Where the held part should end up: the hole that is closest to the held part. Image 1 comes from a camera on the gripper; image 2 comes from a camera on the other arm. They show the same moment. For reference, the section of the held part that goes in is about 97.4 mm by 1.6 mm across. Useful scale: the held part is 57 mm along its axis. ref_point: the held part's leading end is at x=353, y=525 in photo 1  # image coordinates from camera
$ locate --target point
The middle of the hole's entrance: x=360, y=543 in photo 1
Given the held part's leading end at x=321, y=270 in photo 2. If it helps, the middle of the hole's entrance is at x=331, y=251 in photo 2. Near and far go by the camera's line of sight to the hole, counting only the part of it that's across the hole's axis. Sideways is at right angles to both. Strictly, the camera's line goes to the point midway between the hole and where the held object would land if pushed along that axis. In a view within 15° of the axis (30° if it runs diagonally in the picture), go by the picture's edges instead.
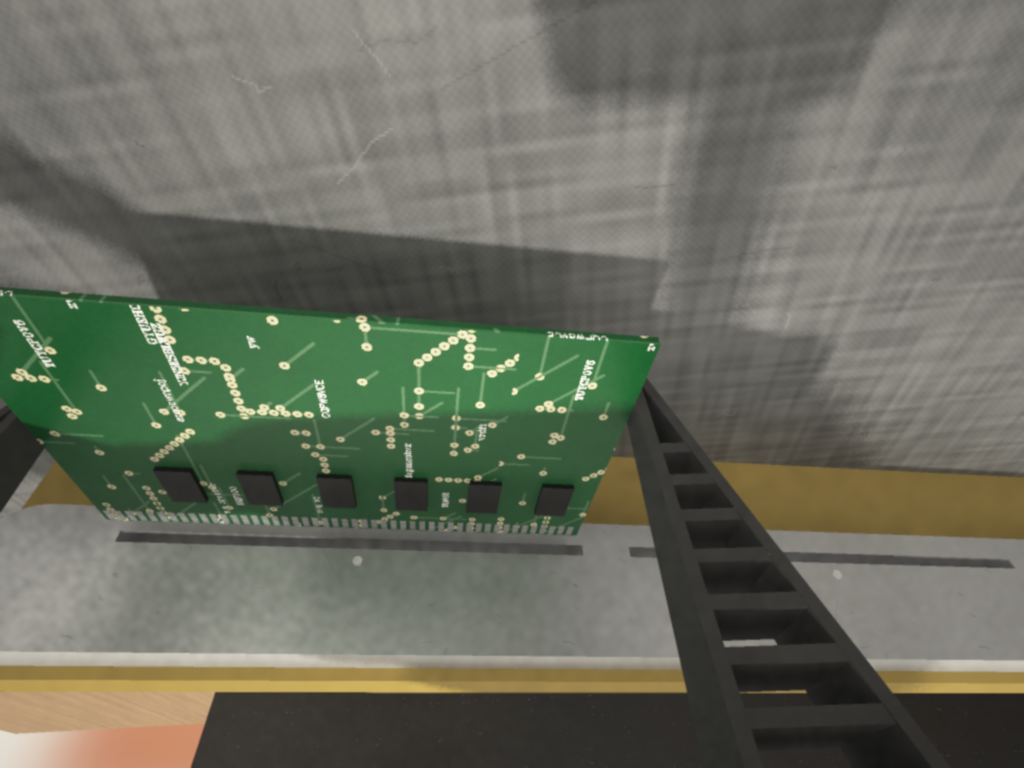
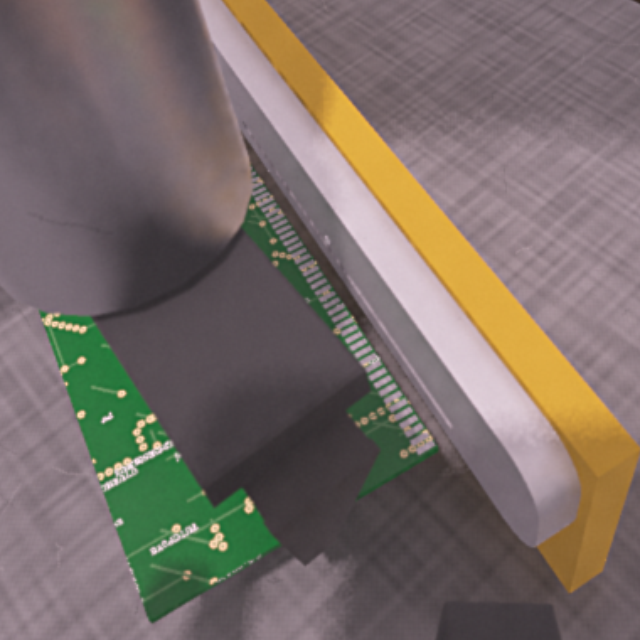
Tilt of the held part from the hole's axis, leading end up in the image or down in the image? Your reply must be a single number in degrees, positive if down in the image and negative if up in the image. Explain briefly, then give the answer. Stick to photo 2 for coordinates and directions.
Leading end at x=321, y=270
50 mm back along its center line: x=105, y=381
If it were straight, that would be at x=105, y=381
The difference has a component of 0.0 px down in the image
At about 4.89 px/mm, that's 0.0 / 4.89 = 0.0 mm
Its tail end leans asin(0.0 / 50) = 0° that way
=> 0

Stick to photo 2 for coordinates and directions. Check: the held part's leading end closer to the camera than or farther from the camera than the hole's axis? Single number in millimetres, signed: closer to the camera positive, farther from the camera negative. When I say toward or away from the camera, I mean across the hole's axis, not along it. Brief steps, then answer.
Photo 2: leading end at x=321, y=270, hole at x=331, y=251
Photo 1: leading end at x=353, y=525, hole at x=360, y=543
Let g be the gap along the axis, d the offset away from photo 2's camera, and s the offset downward in photo 2
s ≈ 2.7 mm
In photo 2 it looks 3.8 mm out along the axis: 0.98 g + 0.18 d = 3.8
In photo 1 it looks -0.9 mm across the axis (right is positive): 0.82 d - 0.58 s = -0.9
Solving: g = 3.7 mm, d = 0.8 mm
=> -0.8

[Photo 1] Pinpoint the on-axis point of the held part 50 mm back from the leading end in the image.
x=320, y=354

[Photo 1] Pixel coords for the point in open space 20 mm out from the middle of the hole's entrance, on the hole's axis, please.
x=351, y=493

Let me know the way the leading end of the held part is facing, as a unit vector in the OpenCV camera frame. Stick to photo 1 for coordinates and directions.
[-0.12, 0.69, 0.71]

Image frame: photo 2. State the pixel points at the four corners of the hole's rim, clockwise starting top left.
x=244, y=123, x=447, y=418, x=447, y=424, x=246, y=130

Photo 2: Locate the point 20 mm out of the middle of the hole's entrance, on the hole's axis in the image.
x=249, y=293

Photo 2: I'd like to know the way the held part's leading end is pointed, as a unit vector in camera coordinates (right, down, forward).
[0.86, -0.42, 0.27]

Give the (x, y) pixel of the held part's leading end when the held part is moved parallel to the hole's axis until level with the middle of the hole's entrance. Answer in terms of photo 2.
x=336, y=263

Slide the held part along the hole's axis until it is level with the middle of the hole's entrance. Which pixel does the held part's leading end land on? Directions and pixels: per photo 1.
x=354, y=533
